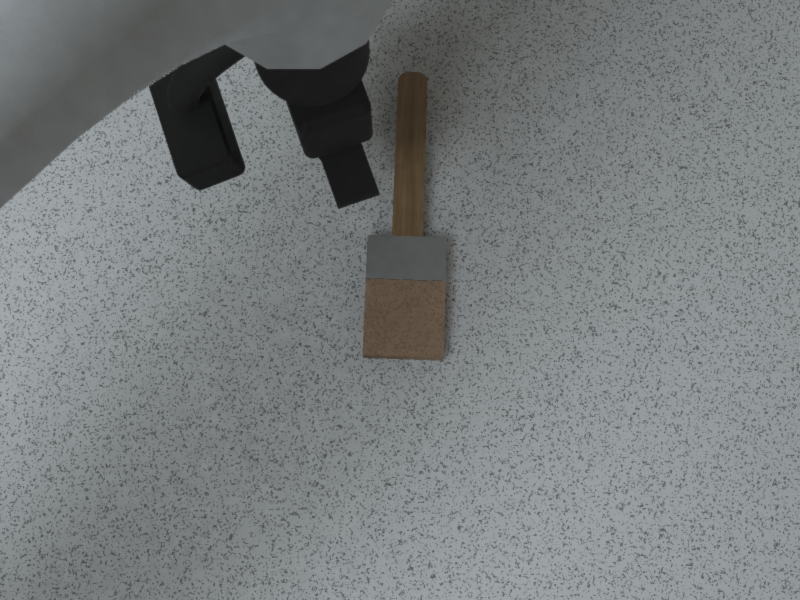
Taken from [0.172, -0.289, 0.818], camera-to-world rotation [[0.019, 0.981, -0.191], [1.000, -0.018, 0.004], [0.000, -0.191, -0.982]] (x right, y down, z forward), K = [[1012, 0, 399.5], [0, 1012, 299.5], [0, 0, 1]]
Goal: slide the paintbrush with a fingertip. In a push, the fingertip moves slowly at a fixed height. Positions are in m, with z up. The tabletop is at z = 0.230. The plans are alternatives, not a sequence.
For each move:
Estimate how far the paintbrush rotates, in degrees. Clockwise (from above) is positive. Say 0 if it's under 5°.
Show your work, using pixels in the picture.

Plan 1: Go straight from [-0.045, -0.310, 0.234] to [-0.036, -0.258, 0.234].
Center of mass: [407, 241]
Path: [359, 134] to [444, 147]
Looking along the push, its line passes 0.062 m left of the center of mass.
Pushing on the left turns it clockwise.
Answer: 22

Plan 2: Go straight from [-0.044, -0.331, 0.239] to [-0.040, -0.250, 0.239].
Center of mass: [407, 241]
Path: [323, 133] to [457, 138]
Looking along the push, its line passes 0.064 m left of the center of mass.
Pushing on the left turns it clockwise.
Answer: 25
